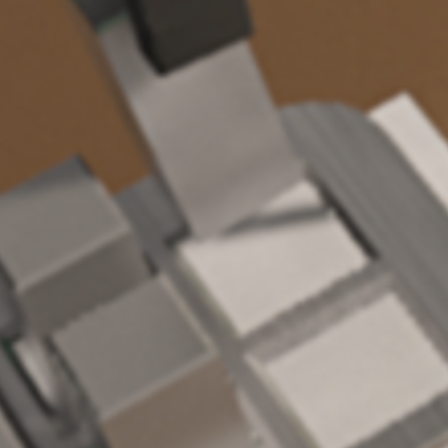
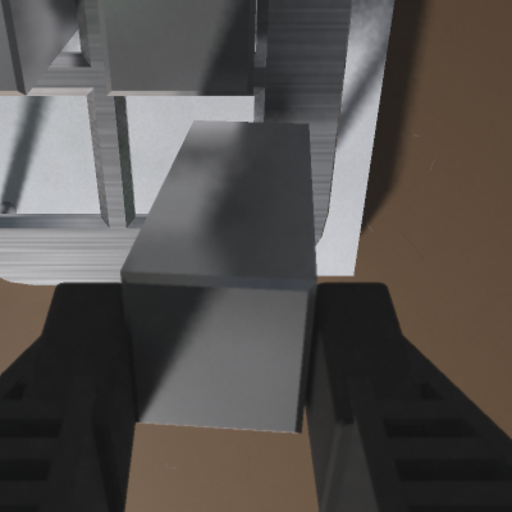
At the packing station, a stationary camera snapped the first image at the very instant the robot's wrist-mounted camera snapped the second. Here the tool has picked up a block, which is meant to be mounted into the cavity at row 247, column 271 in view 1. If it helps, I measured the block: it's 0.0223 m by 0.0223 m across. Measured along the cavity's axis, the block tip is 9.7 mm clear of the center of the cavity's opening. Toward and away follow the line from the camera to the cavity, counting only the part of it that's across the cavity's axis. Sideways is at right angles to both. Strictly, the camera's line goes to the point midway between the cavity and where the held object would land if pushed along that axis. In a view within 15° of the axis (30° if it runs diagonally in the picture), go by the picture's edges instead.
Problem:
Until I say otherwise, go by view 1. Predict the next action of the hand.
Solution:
Swing the block's tail end 2° right and 6° farther from the camera, pivoting on its tip. Shift the block 2.9 mm right and 11.9 mm closer to the camera. Then guide it straight in.
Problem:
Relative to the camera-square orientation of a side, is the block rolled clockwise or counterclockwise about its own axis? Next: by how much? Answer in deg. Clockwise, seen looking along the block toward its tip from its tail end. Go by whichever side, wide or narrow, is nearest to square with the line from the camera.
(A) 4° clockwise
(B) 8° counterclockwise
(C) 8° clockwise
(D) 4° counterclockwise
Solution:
B
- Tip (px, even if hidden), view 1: [225, 175]
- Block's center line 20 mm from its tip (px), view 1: [198, 115]
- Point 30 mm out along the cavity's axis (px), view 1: [231, 143]
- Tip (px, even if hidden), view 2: [249, 177]
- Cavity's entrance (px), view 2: [191, 163]
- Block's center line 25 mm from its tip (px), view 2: [241, 225]
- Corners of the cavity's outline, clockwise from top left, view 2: [123, 98], [254, 98], [250, 220], [134, 220]
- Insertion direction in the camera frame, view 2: [0.00, -0.63, 0.78]
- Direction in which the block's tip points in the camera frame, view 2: [0.10, -0.59, 0.80]
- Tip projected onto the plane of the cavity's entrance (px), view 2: [247, 160]
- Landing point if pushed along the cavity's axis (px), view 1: [238, 208]
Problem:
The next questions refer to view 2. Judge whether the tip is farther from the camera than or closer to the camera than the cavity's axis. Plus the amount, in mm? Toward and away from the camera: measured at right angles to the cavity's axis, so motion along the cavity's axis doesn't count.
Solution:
0.5 mm closer
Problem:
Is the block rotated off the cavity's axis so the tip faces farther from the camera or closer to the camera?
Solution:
Farther
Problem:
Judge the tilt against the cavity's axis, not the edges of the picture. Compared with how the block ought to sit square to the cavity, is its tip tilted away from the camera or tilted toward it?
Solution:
Away from the camera
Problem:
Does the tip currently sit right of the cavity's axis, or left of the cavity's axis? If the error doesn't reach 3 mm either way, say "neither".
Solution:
Right
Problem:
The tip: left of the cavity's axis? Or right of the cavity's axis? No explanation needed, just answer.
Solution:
Right
